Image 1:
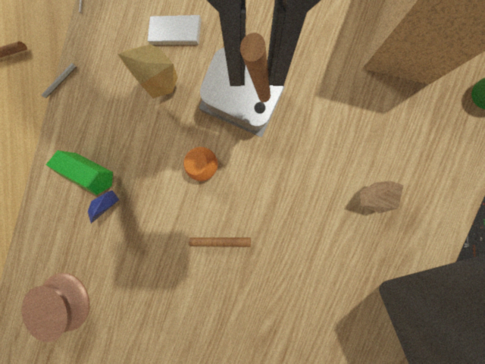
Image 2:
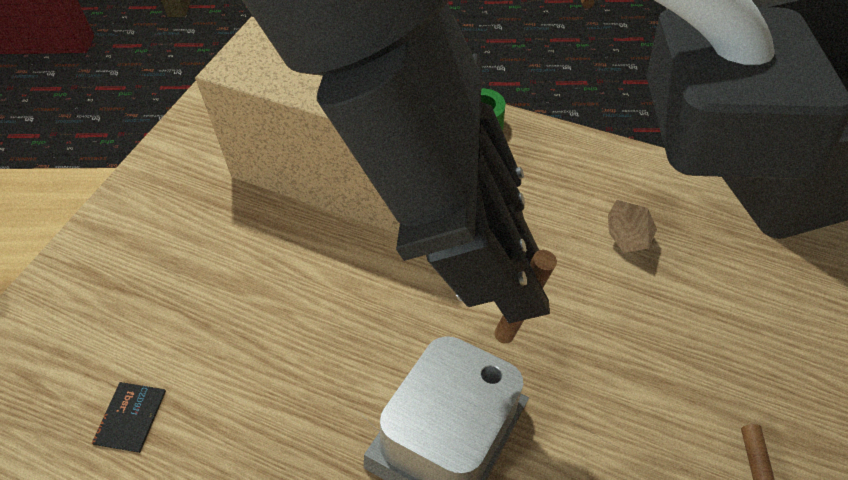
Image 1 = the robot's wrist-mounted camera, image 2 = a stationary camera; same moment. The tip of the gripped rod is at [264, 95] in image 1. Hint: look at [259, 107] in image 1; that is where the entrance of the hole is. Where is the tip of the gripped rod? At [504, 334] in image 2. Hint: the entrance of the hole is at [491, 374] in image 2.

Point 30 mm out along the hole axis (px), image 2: [500, 334]
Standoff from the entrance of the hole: 30 mm
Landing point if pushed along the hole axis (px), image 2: [495, 374]

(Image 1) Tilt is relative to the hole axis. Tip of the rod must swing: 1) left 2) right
1

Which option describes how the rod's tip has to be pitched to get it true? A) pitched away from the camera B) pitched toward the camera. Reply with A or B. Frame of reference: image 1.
B

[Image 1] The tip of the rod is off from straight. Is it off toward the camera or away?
away
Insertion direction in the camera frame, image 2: [-0.06, 0.71, 0.70]
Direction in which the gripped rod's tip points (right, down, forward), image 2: [-0.15, 0.55, 0.82]

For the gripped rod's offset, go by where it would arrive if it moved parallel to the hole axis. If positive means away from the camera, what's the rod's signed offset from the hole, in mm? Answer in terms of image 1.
-2 mm

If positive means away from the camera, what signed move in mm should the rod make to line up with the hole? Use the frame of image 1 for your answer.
+2 mm
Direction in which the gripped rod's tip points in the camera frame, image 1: [0.19, -0.19, 0.96]

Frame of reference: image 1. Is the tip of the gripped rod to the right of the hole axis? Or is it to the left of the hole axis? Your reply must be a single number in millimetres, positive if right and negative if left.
1
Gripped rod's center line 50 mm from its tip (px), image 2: [536, 275]
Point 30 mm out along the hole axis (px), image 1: [264, 93]
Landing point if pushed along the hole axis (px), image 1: [260, 110]
